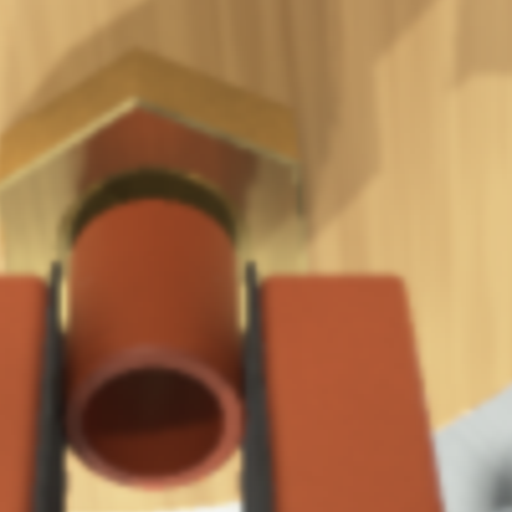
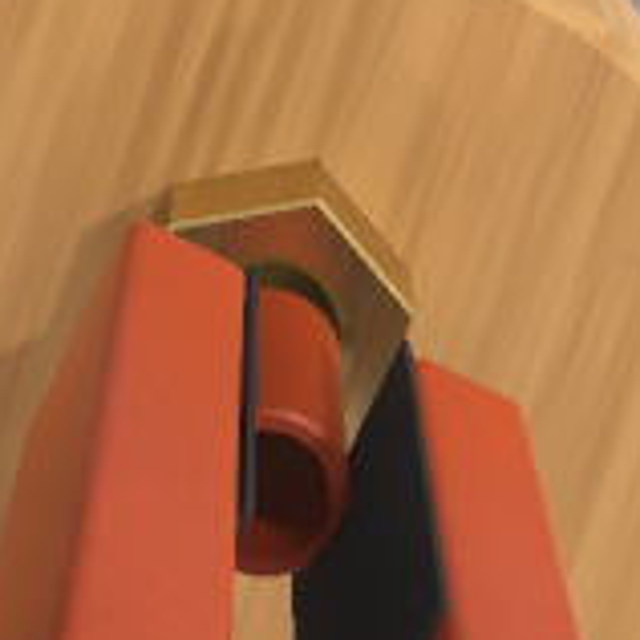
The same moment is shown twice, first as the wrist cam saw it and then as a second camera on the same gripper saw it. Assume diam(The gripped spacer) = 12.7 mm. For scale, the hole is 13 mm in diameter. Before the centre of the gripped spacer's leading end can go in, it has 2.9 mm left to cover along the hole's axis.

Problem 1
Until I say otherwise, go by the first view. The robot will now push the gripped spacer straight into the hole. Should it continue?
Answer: Yes. It's lined up and straight, so guide it straight in.

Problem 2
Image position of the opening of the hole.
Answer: [153, 250]

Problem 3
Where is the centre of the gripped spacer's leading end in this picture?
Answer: [153, 271]

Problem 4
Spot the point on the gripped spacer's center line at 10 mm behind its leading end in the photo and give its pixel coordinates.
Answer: [153, 352]

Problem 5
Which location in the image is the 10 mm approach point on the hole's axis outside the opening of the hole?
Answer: [152, 328]

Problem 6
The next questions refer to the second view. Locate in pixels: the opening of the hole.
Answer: [266, 342]

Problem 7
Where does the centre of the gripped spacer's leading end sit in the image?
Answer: [266, 362]

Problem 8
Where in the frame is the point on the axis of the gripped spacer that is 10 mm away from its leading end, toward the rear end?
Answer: [265, 432]

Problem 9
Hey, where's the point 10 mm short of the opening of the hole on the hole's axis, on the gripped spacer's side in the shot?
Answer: [266, 410]

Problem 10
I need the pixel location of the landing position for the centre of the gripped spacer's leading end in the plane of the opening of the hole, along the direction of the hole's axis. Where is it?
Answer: [266, 343]

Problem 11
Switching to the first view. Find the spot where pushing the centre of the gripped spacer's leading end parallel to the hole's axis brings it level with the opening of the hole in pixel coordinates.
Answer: [153, 249]
